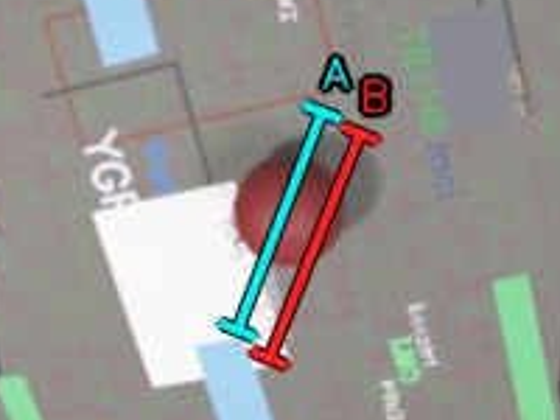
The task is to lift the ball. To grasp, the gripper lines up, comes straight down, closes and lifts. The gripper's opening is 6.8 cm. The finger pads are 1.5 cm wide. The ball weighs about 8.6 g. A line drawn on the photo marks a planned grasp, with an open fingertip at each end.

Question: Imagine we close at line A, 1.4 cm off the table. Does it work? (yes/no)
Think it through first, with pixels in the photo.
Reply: Open fingertips: [237, 330] and [322, 112]
Way in: clear.
The fingers overlap it by 1.7 cm from their tips.
Width at the pads: 3.0 cm
Once gripped, the pads press on it head-on.
Weight: about 8.6 g
Center of mass: [289, 210], 0.1 cm horizontally from the middle of where it's gripped
The pads can hold that.
Answer: yes
